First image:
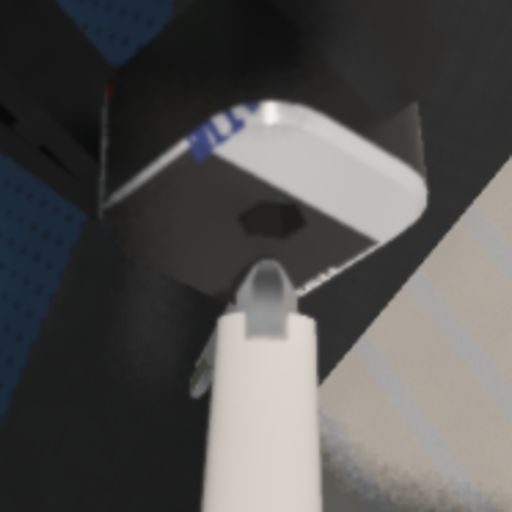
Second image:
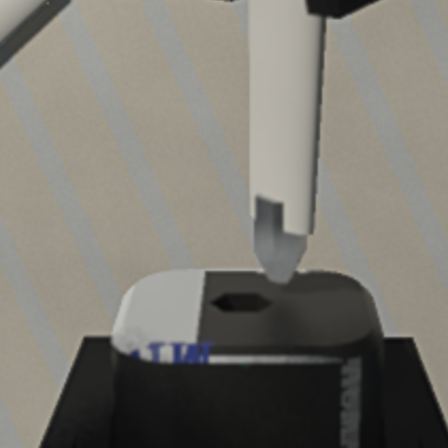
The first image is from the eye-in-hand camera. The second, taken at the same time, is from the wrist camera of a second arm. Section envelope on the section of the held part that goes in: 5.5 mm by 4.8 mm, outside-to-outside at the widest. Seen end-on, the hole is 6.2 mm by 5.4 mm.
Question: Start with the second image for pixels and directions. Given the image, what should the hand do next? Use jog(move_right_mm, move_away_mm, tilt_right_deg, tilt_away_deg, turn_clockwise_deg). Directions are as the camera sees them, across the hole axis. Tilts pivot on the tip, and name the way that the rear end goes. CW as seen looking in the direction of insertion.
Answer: jog(-3.9, -3.0, -1, 3, 11)
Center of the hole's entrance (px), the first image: x=271, y=221
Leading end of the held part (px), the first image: x=268, y=266
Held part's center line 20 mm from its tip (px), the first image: x=263, y=460
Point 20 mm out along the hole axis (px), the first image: x=279, y=419
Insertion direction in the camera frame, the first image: [-0.04, -0.84, 0.54]
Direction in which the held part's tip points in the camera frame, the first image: [0.01, -0.83, 0.56]
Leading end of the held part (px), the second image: x=280, y=278
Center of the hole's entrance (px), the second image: x=241, y=302
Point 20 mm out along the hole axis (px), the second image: x=241, y=104
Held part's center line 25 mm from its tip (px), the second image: x=286, y=34
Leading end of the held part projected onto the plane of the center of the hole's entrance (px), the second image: x=279, y=292
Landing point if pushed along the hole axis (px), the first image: x=267, y=253
